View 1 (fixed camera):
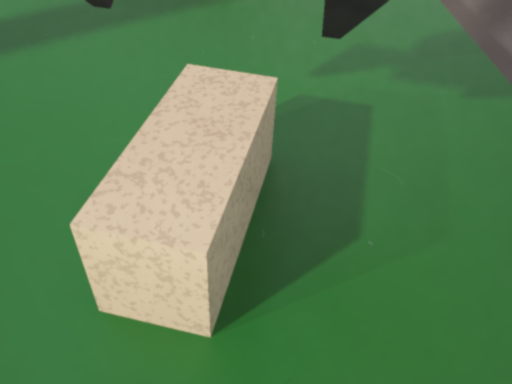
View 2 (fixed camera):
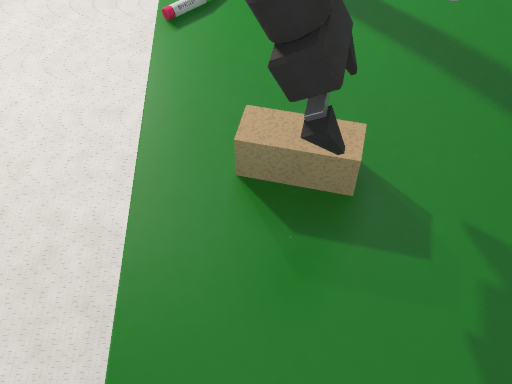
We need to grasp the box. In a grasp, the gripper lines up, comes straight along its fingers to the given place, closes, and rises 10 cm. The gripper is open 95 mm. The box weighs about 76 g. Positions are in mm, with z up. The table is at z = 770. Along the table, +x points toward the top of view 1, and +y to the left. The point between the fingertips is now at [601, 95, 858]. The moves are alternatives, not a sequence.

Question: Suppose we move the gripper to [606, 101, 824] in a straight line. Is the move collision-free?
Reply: Yes.

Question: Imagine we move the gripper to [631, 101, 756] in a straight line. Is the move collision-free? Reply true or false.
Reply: false

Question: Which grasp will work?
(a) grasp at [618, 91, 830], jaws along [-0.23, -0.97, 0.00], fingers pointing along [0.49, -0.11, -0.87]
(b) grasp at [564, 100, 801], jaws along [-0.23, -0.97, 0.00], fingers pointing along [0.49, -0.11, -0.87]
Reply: (b)

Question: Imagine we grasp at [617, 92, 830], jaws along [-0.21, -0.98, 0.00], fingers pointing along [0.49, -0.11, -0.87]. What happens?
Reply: The fingers miss it, and close on air.

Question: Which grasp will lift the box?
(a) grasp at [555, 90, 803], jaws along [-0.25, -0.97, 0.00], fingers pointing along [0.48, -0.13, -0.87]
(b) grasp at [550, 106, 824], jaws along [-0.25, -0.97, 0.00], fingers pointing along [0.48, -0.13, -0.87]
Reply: (a)

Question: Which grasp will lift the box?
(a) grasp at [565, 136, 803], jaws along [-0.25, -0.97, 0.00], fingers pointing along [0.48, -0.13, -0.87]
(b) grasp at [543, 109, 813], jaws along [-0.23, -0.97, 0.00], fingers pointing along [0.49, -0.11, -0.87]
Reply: (b)
